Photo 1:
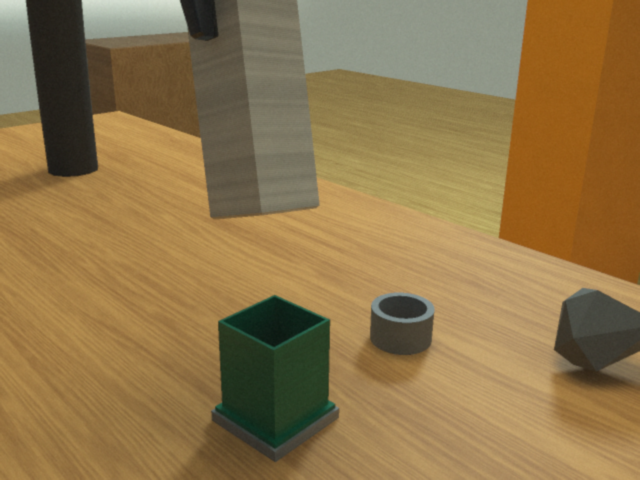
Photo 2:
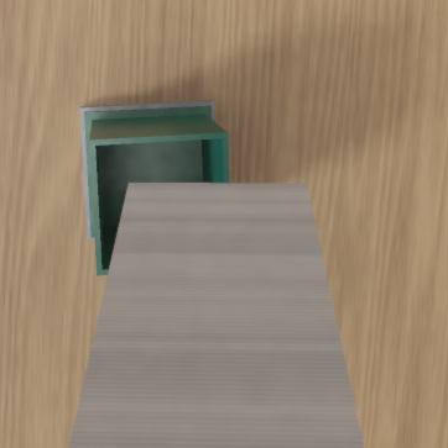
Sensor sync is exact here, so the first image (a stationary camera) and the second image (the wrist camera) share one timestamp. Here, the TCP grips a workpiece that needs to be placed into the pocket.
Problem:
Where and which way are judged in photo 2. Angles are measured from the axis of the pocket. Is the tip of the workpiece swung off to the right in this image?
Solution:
Yes.
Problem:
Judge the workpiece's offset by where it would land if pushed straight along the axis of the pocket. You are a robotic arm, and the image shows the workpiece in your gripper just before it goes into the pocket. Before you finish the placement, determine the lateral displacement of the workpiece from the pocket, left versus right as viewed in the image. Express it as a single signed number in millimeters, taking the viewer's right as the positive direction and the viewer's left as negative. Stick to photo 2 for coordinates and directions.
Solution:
+5.3 mm
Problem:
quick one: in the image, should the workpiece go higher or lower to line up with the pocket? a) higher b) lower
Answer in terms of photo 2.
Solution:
b
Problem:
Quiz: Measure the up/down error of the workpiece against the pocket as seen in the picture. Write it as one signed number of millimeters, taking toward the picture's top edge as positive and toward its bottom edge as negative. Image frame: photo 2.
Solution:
+2.1 mm
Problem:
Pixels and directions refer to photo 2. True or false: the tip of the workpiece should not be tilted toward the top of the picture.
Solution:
True
